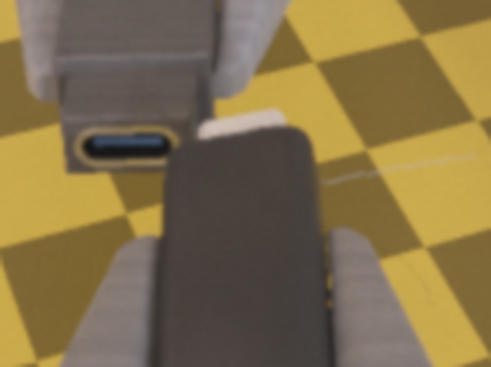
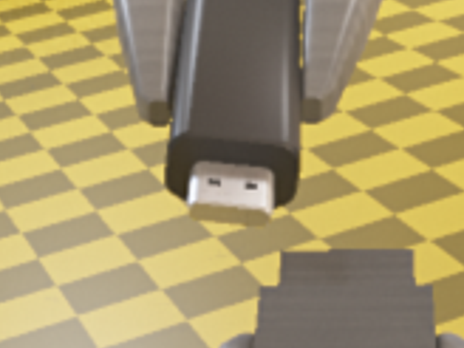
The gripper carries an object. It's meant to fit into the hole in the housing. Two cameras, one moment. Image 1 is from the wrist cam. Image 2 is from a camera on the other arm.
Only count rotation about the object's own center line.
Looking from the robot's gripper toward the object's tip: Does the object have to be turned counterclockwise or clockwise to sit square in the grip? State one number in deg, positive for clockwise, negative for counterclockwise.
9

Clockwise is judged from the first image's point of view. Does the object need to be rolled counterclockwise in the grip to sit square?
no

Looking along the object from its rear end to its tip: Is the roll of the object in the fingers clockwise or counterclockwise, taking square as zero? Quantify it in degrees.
9 degrees counterclockwise

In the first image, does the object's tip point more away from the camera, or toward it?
away
